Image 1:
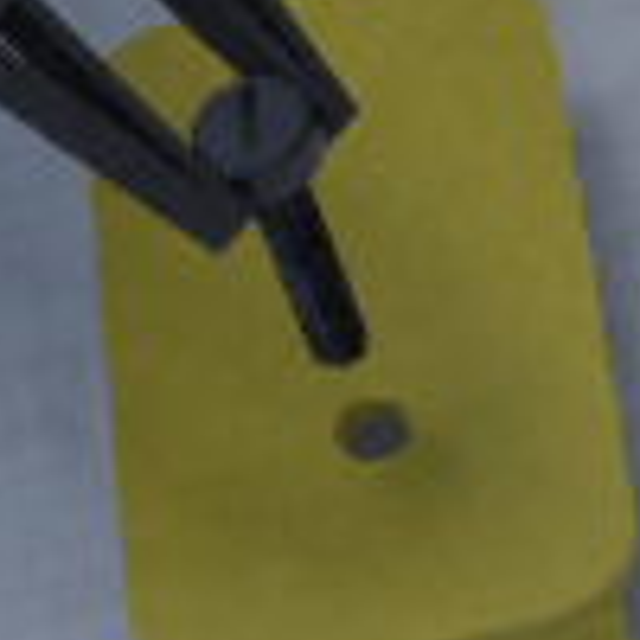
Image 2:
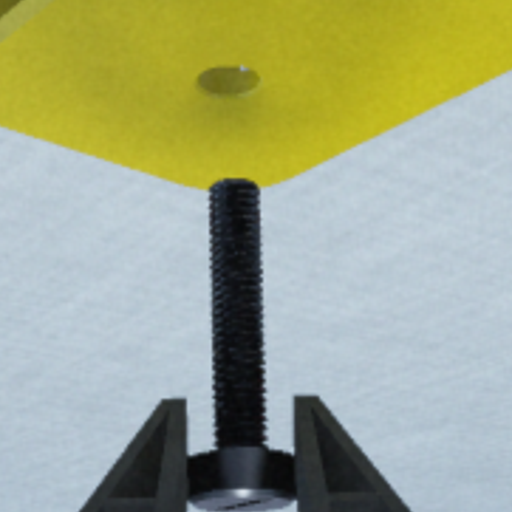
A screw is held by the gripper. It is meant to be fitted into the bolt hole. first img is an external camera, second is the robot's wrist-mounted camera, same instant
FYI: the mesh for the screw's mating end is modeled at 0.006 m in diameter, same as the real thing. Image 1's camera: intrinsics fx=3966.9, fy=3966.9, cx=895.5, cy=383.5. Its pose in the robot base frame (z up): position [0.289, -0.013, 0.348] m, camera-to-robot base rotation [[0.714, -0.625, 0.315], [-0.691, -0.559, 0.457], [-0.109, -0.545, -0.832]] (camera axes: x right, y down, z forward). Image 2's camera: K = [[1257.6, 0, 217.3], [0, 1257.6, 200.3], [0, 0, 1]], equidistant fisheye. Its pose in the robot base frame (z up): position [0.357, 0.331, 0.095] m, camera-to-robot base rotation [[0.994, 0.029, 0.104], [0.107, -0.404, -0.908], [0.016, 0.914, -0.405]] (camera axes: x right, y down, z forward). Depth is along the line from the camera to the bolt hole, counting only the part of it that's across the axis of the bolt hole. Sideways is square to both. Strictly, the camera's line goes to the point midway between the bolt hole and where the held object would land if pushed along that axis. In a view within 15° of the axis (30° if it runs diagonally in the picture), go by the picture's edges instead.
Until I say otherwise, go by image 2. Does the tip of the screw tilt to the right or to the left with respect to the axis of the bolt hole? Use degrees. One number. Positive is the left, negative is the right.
0
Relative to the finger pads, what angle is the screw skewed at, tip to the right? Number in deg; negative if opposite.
0
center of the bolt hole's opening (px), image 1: (373, 427)
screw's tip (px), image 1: (340, 345)
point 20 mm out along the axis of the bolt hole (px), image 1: (327, 315)
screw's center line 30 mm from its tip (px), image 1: (266, 162)
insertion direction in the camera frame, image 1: [0.11, 0.54, 0.83]
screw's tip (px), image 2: (234, 187)
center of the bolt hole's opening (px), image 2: (228, 83)
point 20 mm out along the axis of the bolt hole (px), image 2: (232, 239)
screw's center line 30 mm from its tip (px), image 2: (240, 447)
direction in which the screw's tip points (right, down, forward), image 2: [-0.02, -0.91, 0.41]
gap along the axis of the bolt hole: 13.8 mm
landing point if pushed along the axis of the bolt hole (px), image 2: (231, 81)
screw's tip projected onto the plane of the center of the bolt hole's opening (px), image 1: (372, 422)
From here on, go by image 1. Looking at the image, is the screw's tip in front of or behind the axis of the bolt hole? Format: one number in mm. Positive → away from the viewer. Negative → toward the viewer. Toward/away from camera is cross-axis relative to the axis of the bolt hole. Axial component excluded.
+0.6
